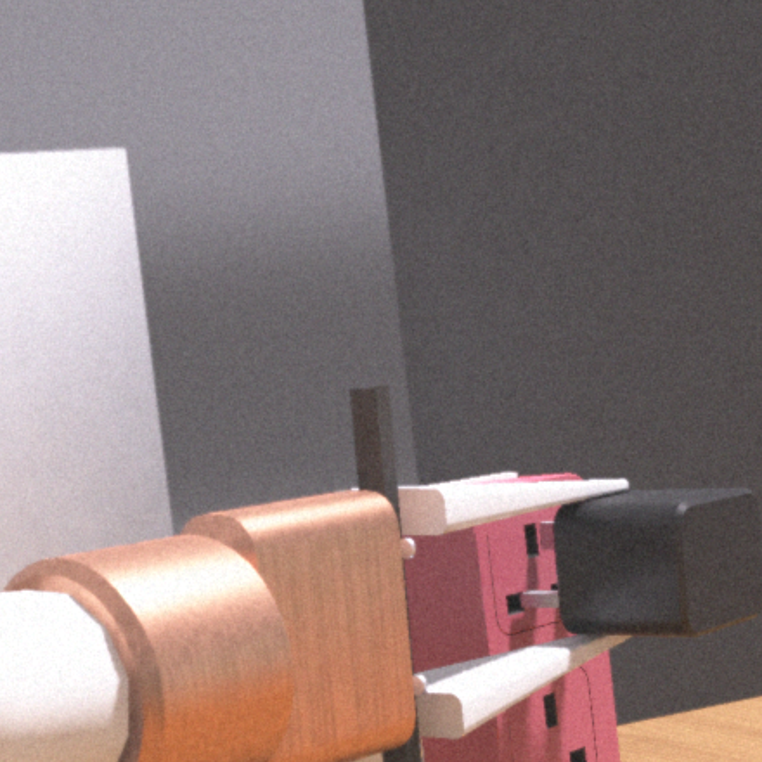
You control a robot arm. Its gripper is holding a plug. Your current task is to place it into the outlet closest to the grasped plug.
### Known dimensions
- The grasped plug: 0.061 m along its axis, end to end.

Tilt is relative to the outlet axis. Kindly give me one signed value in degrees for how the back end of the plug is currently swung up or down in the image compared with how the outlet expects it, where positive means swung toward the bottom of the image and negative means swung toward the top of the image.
+2°

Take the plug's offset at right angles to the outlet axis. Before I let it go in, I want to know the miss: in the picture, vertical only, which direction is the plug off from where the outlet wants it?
Up

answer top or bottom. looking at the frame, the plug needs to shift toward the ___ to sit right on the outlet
bottom

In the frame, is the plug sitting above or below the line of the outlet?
Above

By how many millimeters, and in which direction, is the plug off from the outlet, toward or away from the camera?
2.2 mm away from the camera

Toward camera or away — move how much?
2.2 mm toward the camera.
